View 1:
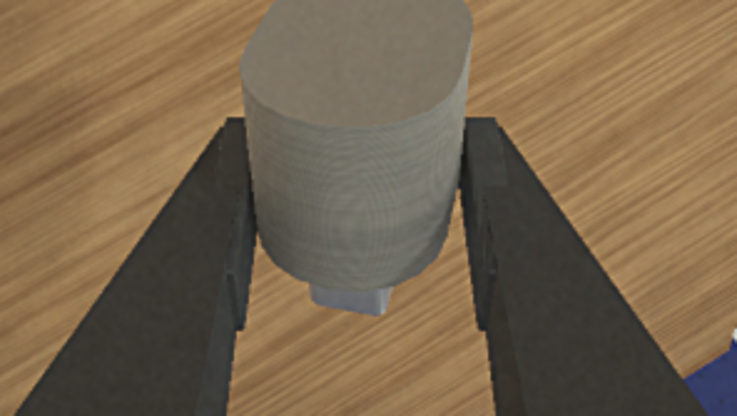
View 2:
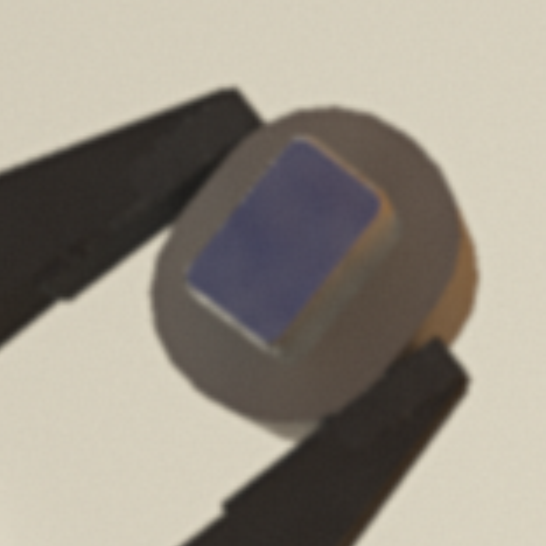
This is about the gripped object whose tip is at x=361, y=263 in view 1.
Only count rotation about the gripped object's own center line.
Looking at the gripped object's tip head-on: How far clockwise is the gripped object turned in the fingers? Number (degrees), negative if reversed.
-13
